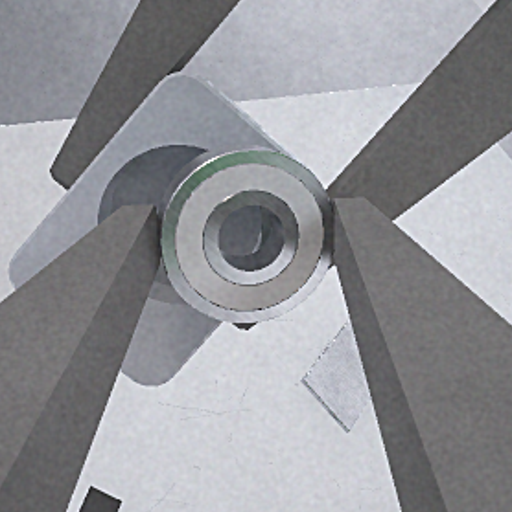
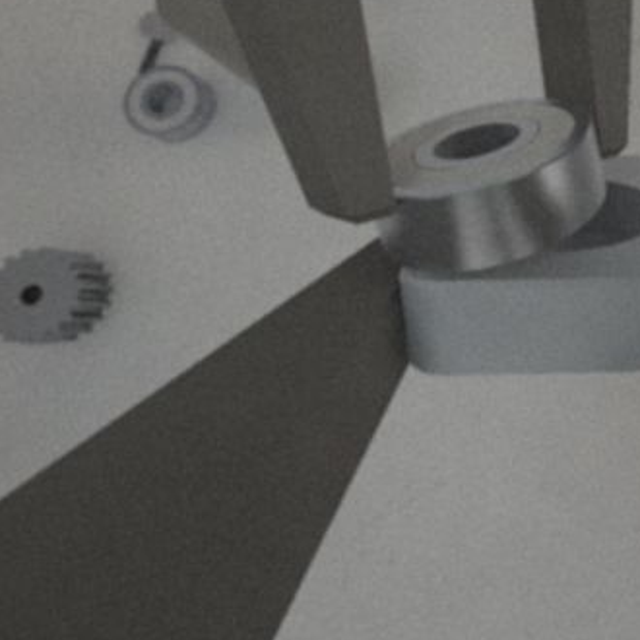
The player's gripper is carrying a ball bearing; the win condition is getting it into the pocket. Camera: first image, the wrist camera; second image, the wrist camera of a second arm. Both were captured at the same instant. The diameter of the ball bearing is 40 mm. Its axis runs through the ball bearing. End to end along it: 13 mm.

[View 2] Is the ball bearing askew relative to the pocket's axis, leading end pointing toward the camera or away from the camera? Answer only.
away
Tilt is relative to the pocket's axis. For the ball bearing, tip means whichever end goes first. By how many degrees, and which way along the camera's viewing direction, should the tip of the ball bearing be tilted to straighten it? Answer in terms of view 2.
7° toward the camera
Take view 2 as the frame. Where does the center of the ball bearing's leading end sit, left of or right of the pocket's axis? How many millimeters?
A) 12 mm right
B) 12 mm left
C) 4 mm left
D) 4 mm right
B
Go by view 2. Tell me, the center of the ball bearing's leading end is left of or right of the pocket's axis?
left
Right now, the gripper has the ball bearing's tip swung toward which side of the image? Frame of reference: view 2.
Right
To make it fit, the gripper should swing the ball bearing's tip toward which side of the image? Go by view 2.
Left
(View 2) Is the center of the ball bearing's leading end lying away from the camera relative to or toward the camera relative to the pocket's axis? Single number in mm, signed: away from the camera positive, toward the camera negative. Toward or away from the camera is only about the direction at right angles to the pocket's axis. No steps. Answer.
-10
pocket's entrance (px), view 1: [180, 226]
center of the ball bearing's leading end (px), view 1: [241, 225]
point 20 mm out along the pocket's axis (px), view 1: [167, 245]
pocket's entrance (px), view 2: [560, 209]
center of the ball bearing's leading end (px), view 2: [496, 206]
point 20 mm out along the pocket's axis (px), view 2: [558, 109]
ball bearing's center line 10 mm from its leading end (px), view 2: [481, 156]
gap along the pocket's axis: 5 mm
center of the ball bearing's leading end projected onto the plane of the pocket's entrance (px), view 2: [497, 230]
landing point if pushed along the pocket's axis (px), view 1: [241, 221]
